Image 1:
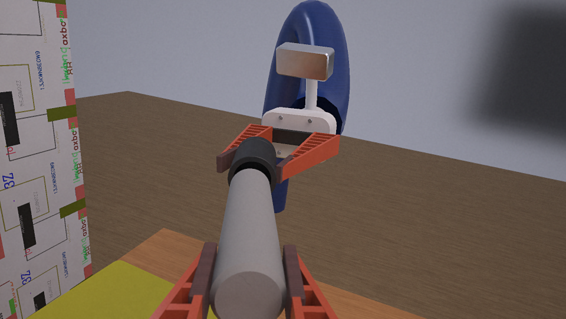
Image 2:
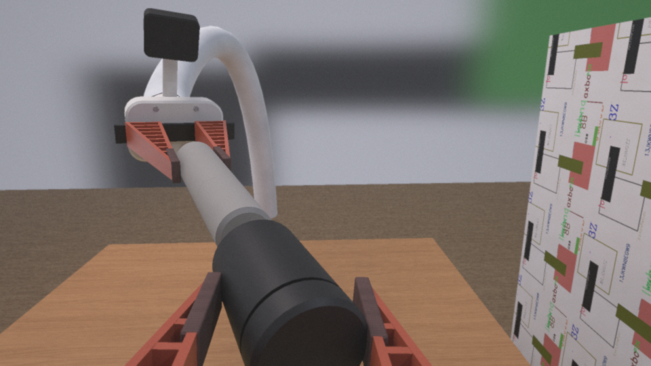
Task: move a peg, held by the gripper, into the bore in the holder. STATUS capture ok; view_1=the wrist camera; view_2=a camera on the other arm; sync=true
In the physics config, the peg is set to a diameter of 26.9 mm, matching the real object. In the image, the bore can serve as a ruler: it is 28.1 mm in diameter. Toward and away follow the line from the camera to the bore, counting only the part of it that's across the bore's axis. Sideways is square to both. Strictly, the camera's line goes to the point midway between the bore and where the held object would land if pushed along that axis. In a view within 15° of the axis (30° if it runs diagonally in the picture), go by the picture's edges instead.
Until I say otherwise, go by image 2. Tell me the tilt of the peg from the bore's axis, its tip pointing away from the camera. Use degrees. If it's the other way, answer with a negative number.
+5
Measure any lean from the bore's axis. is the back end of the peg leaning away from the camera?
no
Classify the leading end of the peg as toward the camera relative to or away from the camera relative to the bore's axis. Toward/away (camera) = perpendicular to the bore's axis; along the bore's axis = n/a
toward
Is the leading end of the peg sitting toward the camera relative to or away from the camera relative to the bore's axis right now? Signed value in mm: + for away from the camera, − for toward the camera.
-2
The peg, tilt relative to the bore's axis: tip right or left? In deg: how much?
right, 1°
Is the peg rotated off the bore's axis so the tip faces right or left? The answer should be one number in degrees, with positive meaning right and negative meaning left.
+1
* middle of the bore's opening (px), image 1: [252, 179]
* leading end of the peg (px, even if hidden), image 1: [250, 186]
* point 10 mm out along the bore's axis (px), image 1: [251, 184]
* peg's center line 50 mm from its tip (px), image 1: [249, 216]
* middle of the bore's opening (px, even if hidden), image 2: [257, 260]
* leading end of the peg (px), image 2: [246, 235]
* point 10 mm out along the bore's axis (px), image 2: [251, 250]
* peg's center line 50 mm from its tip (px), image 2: [219, 195]
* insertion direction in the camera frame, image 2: [0.41, 0.28, -0.87]
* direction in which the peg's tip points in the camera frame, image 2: [0.46, 0.34, -0.82]
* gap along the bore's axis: 20 mm
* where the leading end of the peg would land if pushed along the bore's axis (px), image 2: [258, 254]
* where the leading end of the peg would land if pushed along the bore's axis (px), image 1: [251, 176]
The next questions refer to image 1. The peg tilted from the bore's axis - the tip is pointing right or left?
left
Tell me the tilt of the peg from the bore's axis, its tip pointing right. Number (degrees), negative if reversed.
-3
